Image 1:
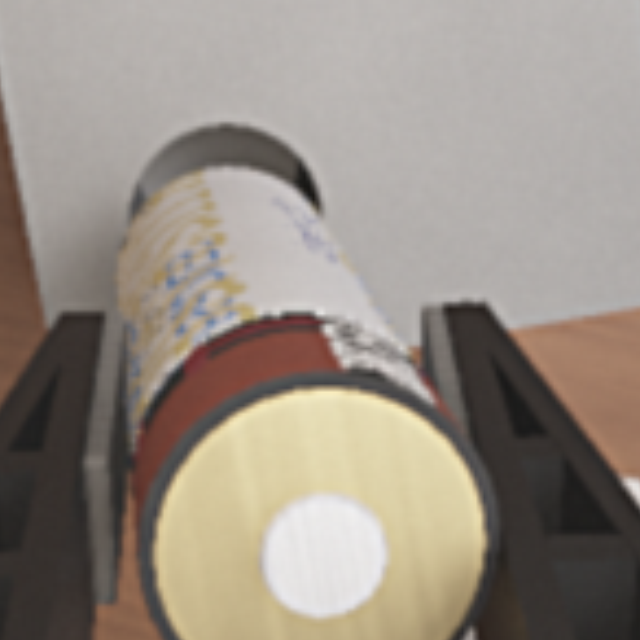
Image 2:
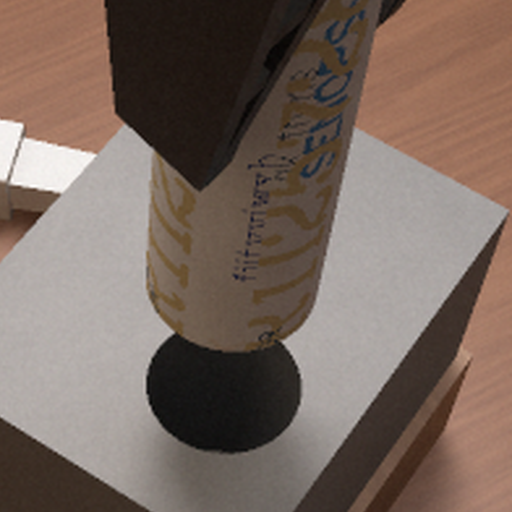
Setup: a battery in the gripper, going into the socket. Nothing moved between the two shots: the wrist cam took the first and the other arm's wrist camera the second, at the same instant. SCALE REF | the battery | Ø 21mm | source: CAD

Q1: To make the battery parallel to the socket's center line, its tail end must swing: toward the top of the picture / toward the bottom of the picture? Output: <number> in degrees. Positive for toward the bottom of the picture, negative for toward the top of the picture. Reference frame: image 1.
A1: 0.7
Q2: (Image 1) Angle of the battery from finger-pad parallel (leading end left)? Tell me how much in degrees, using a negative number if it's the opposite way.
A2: 5.2
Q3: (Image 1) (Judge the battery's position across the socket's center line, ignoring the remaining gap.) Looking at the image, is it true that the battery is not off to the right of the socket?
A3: Yes
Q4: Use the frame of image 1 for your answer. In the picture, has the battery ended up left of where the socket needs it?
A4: Yes
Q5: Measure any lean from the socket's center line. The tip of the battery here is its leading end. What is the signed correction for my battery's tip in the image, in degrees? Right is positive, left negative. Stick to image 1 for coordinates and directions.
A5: 2.6°
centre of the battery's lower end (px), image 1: (226, 274)
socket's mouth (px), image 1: (226, 219)
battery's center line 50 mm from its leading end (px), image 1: (283, 439)
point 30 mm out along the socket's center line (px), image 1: (236, 285)
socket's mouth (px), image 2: (224, 385)
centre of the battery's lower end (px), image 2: (231, 282)
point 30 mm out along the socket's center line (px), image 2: (238, 257)
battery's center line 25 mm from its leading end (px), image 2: (250, 141)
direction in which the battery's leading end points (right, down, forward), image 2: [-0.06, 0.48, 0.87]
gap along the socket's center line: 25.6 mm
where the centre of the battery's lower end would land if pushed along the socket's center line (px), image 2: (220, 388)
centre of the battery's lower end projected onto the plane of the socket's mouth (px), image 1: (219, 219)
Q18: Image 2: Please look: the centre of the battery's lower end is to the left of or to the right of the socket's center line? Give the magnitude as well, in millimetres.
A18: left, 0.5 mm
